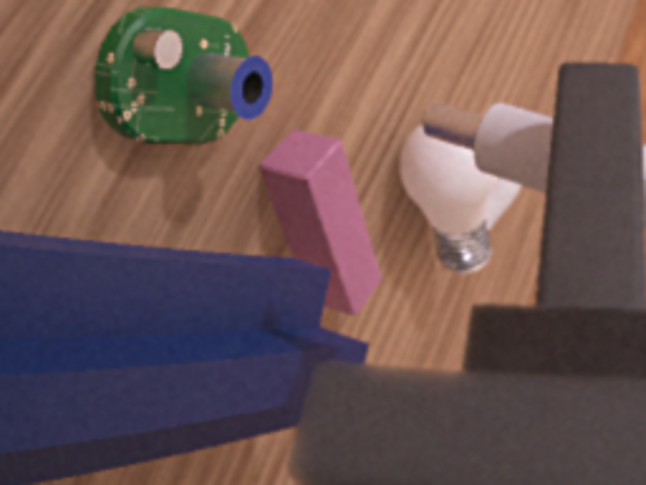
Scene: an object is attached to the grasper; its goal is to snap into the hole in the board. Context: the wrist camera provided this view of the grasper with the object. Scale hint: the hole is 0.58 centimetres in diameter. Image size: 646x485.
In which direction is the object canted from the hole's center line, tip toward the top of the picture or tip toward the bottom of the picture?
up
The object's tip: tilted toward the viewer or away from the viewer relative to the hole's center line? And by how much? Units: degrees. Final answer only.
2° away
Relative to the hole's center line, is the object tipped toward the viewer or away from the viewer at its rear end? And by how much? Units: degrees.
2° toward
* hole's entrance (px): [252, 87]
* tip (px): [428, 117]
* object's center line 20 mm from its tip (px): [547, 155]
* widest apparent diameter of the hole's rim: 34 px
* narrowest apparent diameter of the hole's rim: 21 px
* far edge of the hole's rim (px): [262, 89]
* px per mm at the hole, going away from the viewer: 3.7
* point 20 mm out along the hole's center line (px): [344, 105]
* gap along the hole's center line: 35.3 mm
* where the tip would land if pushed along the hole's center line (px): [254, 85]
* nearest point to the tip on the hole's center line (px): [426, 120]
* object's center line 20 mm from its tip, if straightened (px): [552, 140]
